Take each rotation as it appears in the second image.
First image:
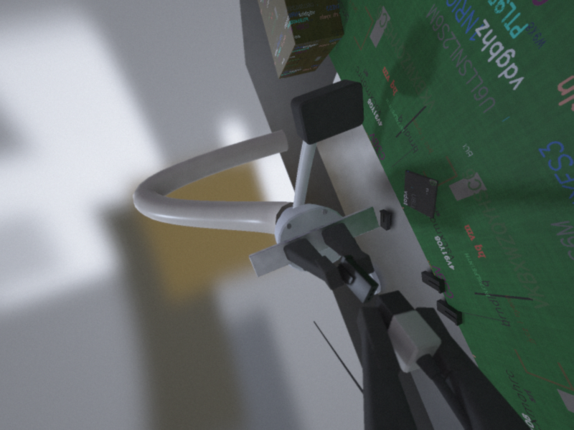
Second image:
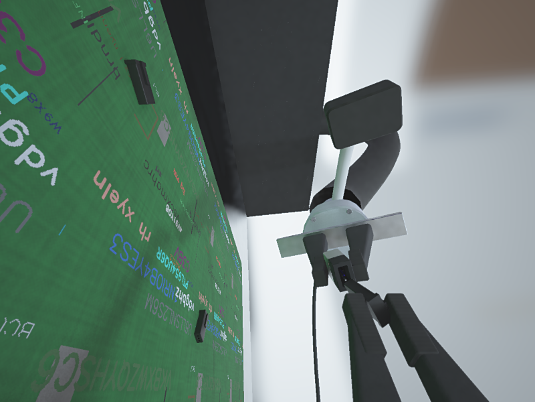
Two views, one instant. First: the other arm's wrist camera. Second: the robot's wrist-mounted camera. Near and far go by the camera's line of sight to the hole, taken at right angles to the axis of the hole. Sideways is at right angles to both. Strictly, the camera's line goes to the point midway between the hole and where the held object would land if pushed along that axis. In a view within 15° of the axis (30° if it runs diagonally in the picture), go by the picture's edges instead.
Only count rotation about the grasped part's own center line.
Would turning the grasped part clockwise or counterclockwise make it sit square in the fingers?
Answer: Clockwise

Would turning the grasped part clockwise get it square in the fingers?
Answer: Yes
